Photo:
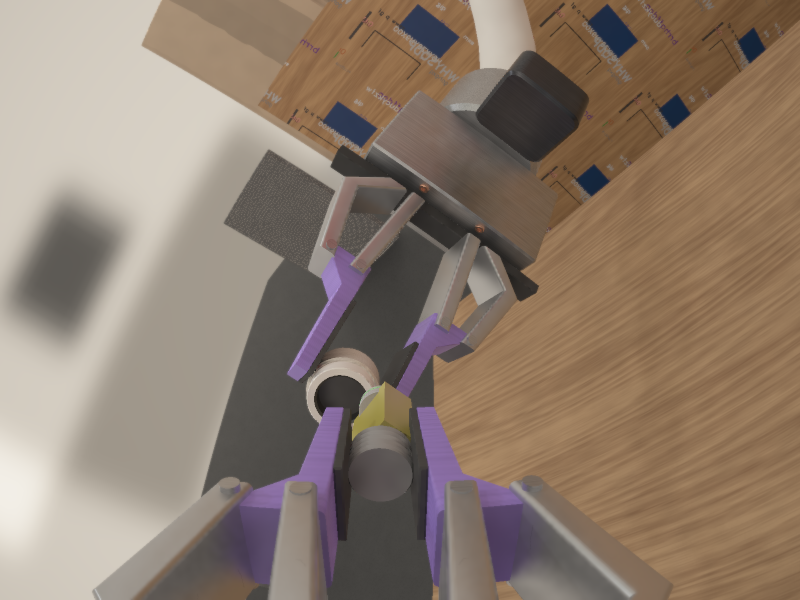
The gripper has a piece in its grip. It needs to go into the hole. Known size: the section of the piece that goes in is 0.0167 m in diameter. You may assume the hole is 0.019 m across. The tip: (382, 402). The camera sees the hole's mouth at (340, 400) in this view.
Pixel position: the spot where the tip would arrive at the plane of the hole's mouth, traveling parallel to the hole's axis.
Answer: (382, 400)

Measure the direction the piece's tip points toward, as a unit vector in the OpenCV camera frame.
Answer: [-0.03, -0.16, 0.99]

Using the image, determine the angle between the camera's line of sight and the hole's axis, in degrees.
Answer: 22.4°

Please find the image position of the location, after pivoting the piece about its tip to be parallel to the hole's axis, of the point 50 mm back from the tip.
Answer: (384, 470)

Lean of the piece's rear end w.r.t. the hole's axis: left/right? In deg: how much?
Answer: Left, 1.1°

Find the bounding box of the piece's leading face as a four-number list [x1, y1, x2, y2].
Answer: [365, 386, 399, 418]

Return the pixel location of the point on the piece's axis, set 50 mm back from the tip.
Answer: (380, 470)

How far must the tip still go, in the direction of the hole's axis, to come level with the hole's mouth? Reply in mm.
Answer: 1.8 mm
